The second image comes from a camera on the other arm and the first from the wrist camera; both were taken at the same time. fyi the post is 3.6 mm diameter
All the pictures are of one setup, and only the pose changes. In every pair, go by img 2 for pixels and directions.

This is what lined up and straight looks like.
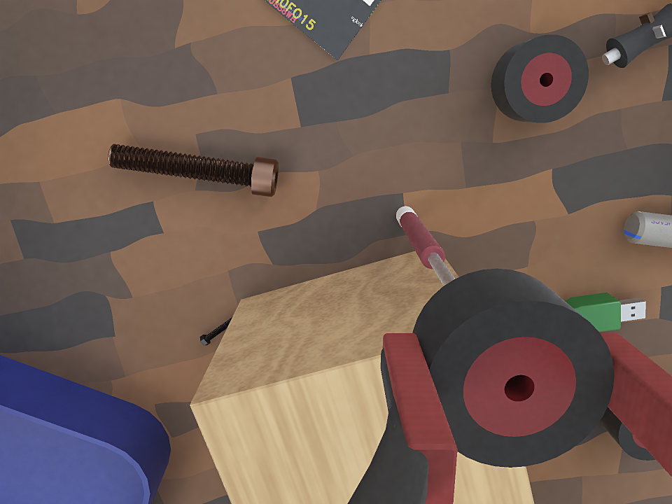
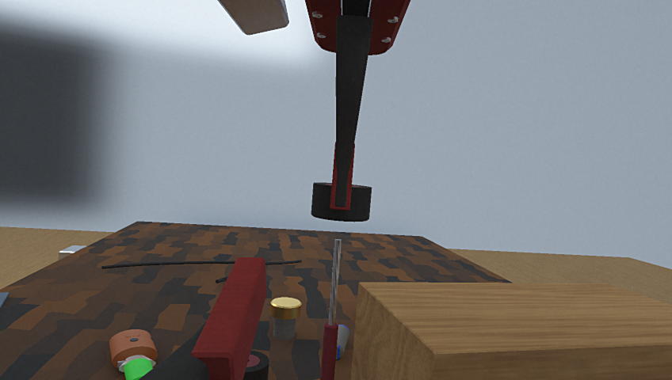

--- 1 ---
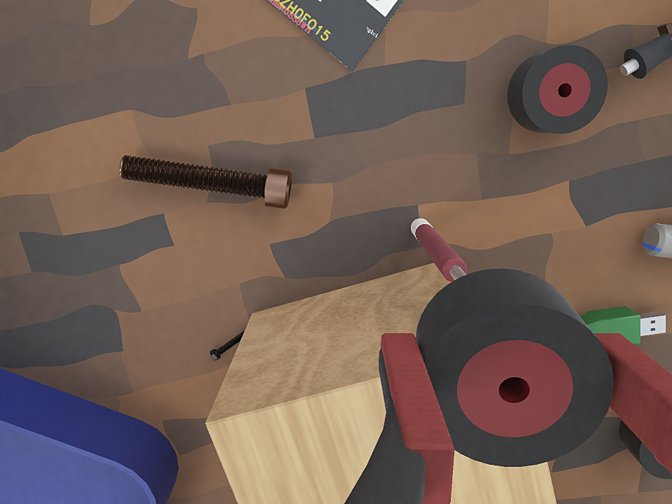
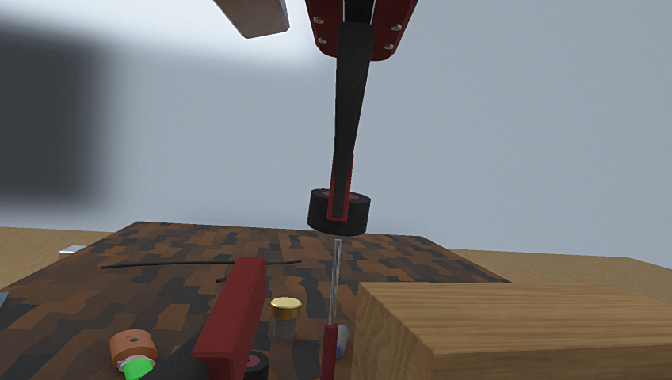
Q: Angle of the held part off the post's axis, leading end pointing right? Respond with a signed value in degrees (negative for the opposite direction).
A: -4
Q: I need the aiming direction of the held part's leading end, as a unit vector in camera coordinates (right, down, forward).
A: [-0.14, 0.98, 0.17]

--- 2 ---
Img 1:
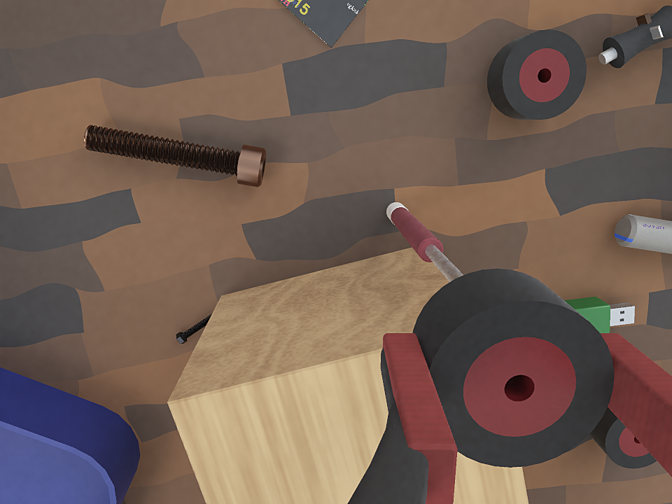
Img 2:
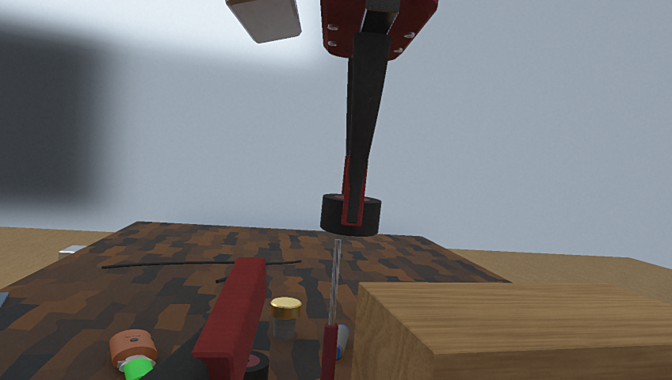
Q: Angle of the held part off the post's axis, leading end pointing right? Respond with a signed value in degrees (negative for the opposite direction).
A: -1
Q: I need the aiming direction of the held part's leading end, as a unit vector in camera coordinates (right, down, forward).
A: [-0.10, 0.99, 0.10]

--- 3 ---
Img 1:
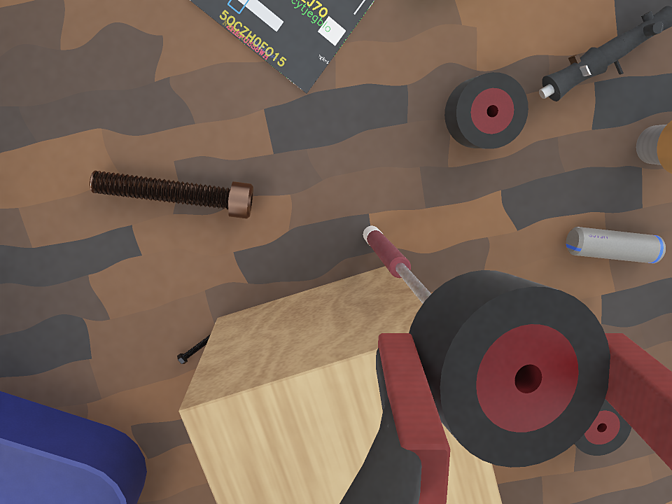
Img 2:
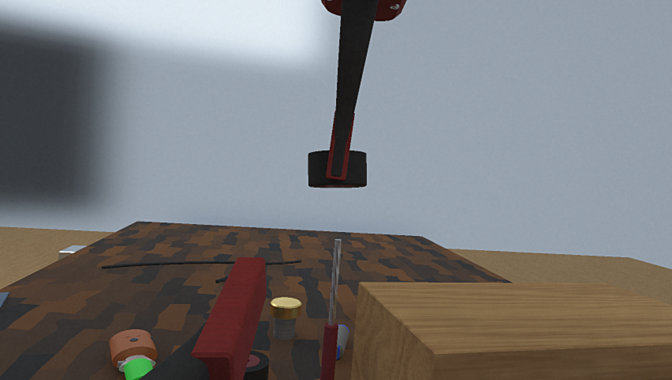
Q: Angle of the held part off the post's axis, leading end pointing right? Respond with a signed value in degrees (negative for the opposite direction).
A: 5
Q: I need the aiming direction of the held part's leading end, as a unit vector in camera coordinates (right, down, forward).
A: [0.00, 1.00, -0.06]
